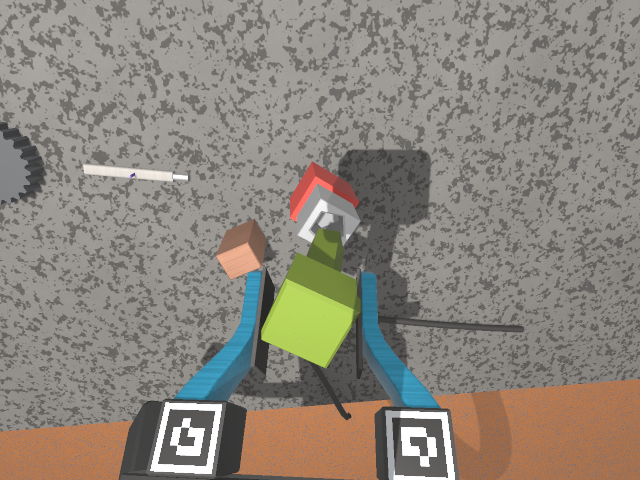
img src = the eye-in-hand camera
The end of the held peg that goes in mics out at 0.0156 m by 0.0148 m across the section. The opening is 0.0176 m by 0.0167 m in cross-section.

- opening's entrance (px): (328, 228)
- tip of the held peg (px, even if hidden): (327, 242)
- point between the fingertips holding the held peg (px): (313, 278)
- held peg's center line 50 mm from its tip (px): (313, 301)
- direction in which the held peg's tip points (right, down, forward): [0.11, -0.37, 0.92]
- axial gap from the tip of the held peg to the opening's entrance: 20 mm
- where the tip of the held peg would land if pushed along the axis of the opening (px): (324, 226)
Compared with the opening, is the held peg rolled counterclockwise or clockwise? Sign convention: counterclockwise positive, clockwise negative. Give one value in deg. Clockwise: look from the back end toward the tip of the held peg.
7
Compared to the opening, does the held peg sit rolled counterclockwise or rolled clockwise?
counterclockwise
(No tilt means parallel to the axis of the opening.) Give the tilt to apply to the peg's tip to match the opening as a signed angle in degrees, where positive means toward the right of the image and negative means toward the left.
-10°
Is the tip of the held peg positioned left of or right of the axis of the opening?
left
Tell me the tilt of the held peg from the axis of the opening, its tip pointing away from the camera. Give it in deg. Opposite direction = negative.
5
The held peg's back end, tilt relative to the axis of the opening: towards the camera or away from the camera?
towards
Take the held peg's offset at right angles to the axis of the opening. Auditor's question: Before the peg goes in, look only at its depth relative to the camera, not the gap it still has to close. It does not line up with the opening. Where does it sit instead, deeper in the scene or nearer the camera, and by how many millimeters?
Nearer the camera, 2 mm
